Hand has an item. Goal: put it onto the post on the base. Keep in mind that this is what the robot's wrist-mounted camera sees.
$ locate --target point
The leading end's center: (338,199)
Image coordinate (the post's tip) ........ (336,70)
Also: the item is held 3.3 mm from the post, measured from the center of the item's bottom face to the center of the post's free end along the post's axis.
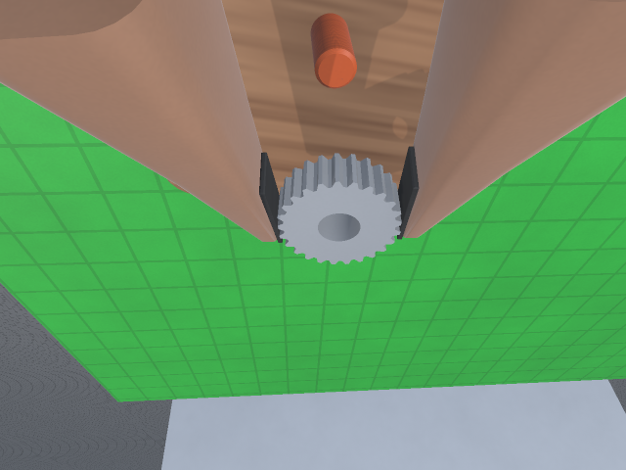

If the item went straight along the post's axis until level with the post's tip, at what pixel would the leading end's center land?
(337,192)
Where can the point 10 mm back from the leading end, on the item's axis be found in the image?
(338,224)
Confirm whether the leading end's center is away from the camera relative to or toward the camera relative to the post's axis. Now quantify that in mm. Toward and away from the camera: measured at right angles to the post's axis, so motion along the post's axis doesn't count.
away, 39.3 mm
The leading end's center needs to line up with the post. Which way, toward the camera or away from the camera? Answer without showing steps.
toward
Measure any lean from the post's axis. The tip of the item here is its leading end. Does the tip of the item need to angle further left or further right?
Further left
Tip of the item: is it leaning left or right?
Right.
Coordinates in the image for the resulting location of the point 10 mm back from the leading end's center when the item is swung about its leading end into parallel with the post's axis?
(341,224)
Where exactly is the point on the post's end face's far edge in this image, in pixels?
(338,86)
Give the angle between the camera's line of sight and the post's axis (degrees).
29.1°
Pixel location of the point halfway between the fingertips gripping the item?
(338,223)
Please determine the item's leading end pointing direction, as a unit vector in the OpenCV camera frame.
[0.02, -0.77, 0.64]
